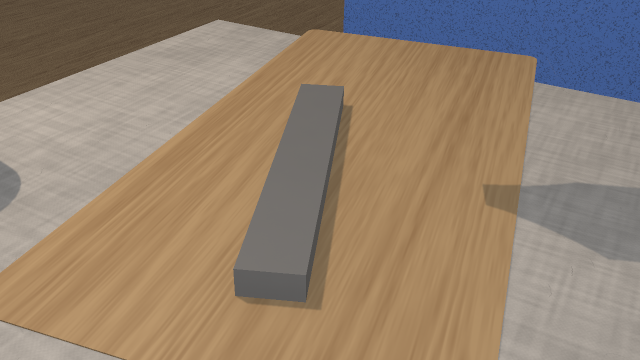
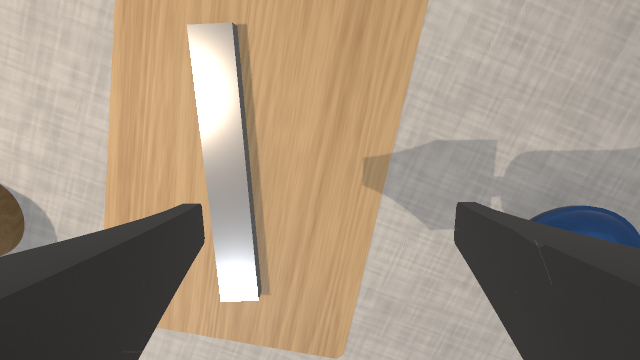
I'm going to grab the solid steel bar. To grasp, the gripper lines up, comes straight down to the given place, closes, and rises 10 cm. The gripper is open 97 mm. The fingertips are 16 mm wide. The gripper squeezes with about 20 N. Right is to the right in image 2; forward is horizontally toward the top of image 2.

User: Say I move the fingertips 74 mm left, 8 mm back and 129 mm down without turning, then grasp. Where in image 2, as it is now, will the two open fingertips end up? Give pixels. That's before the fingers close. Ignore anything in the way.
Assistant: (159, 169) and (292, 168)

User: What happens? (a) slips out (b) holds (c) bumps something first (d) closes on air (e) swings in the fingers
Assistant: b

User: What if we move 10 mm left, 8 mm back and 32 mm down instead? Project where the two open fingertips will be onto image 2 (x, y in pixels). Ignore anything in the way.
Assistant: (205, 215) and (410, 214)

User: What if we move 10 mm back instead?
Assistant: (205, 246) and (452, 246)
